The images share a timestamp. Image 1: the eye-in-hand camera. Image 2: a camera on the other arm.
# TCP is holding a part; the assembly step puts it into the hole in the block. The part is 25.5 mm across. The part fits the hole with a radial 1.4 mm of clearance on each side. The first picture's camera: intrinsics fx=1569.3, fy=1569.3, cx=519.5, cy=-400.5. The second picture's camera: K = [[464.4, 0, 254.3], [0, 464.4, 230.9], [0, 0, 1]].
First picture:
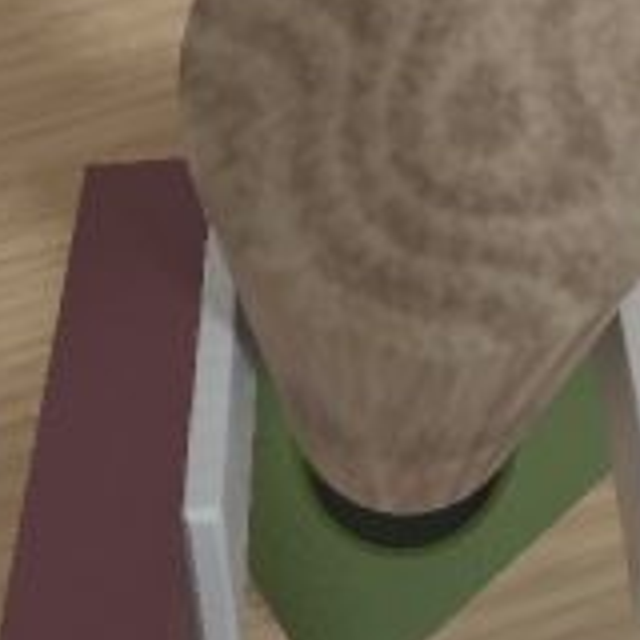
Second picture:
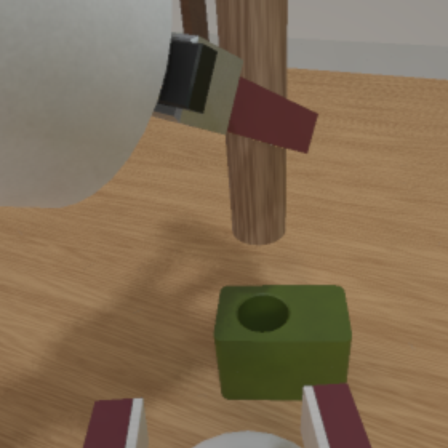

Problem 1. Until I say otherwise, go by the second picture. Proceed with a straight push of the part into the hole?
Yes. It's lined up and straight, so guide it straight in.
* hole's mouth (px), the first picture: (405, 425)
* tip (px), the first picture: (409, 372)
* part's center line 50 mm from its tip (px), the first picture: (421, 282)
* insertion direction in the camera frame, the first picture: [-0.07, 0.55, 0.83]
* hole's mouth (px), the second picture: (263, 311)
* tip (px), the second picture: (259, 229)
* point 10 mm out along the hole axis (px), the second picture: (262, 298)
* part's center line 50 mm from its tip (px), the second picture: (255, 130)
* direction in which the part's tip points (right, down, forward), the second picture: [0.03, 0.81, 0.58]
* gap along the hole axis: 55.1 mm
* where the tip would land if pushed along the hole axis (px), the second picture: (262, 312)
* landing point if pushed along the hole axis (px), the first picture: (405, 429)

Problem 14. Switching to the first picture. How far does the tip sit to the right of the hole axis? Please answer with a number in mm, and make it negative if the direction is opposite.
0.0

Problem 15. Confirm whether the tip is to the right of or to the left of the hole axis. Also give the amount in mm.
0.0 mm
